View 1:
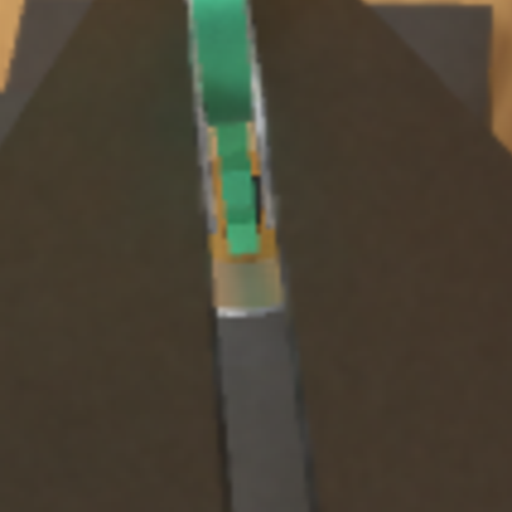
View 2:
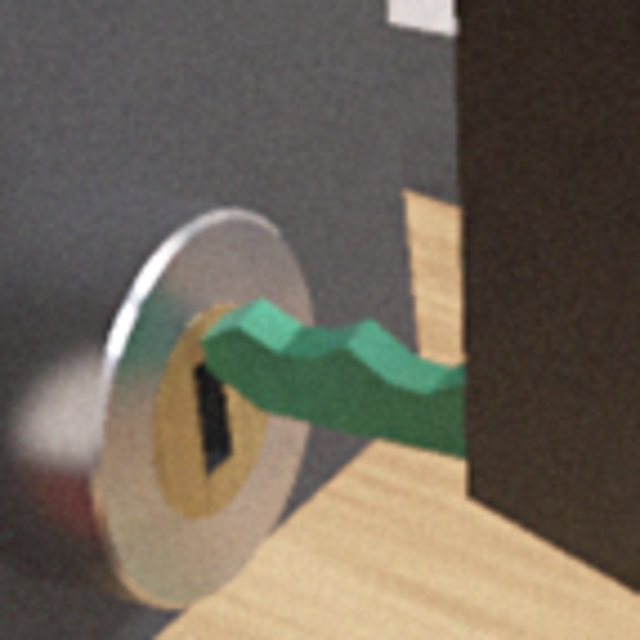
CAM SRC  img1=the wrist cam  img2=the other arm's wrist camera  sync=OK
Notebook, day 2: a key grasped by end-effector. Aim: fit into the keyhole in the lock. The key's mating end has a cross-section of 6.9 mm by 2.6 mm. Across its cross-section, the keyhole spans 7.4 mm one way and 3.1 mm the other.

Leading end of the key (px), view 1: (243, 245)
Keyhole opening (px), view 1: (245, 206)
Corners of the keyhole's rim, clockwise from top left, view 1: (233, 174), (266, 175), (257, 239), (224, 238)
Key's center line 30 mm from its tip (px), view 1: (220, 25)
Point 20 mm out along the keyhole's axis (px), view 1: (222, 66)
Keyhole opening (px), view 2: (212, 411)
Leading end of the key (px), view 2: (215, 340)
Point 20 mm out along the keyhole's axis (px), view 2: (515, 478)
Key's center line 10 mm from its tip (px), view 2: (364, 376)
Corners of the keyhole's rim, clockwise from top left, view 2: (191, 368), (220, 344), (233, 454), (205, 479)
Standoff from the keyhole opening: 1 mm
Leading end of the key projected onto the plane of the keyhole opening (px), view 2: (198, 337)
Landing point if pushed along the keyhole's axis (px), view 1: (244, 252)
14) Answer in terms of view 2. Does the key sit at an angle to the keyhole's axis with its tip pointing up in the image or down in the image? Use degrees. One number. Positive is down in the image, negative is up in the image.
-1
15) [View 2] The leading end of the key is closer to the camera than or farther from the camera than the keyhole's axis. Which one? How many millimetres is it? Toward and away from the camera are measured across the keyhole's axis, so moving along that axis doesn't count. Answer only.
Closer, 3 mm
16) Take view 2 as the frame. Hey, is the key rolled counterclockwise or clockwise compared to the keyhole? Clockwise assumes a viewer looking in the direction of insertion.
Counterclockwise
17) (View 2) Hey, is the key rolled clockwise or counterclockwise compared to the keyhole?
Counterclockwise
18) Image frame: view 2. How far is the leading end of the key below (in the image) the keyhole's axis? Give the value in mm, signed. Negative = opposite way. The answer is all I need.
-4
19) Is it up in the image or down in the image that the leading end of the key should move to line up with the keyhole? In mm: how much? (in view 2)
Down, 4 mm
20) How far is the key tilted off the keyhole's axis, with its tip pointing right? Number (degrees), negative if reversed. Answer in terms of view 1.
-2
